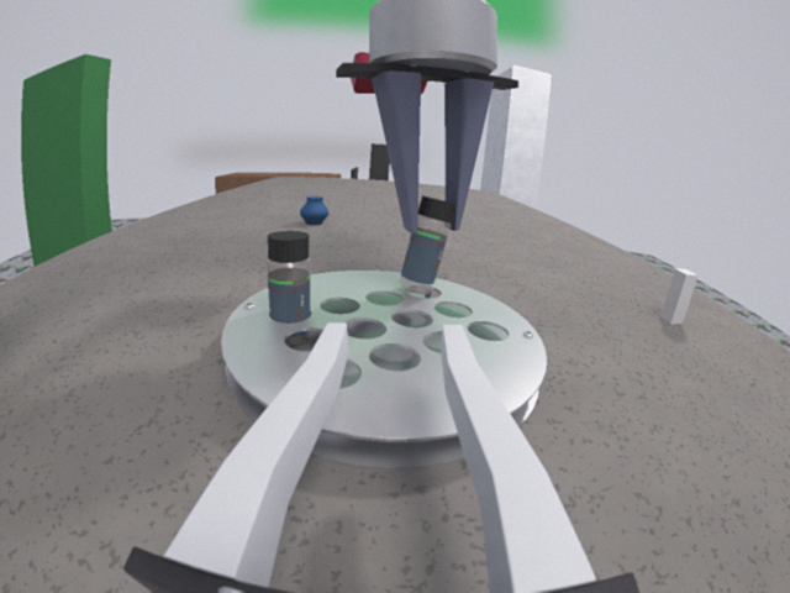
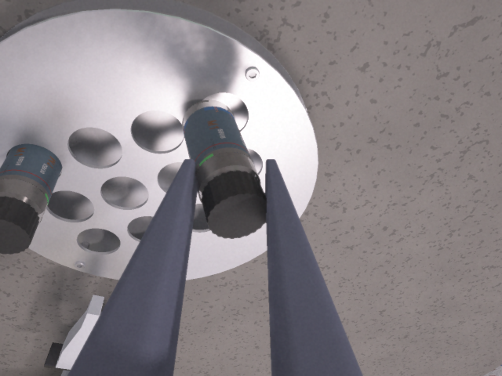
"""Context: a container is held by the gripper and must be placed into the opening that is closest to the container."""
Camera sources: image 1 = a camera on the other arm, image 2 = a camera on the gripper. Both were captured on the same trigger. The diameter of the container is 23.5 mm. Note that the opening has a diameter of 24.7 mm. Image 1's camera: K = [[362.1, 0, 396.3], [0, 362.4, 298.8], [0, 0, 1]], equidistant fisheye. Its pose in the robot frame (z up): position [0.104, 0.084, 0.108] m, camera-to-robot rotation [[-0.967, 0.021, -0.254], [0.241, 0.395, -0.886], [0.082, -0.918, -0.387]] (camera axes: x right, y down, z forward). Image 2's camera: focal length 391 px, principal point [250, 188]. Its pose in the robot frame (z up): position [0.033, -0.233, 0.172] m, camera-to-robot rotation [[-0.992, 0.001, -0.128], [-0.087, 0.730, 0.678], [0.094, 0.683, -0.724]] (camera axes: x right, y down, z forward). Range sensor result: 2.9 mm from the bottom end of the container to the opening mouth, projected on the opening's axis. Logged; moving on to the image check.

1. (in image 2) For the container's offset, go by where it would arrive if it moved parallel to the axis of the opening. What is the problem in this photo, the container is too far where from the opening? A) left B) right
A
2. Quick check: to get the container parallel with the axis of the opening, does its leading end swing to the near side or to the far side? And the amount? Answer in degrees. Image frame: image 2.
0°
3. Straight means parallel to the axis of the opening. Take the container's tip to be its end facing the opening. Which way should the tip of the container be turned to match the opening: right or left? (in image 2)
Right
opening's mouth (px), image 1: [423, 291]
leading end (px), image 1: [414, 288]
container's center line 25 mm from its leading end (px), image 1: [424, 253]
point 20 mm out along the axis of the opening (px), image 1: [427, 263]
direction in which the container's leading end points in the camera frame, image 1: [-0.24, 0.91, 0.33]
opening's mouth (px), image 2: [222, 116]
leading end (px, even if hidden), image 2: [207, 120]
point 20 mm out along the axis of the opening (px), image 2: [224, 142]
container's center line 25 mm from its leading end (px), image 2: [218, 153]
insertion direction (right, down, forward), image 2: [-0.09, -0.68, 0.72]
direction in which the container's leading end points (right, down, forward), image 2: [-0.26, -0.66, 0.70]
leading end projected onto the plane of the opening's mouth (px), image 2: [207, 117]
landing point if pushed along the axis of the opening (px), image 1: [414, 291]
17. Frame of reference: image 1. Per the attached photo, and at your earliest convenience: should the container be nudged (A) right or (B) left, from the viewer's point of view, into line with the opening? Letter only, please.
A
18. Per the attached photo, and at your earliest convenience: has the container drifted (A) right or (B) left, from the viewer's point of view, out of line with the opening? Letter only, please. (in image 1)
B
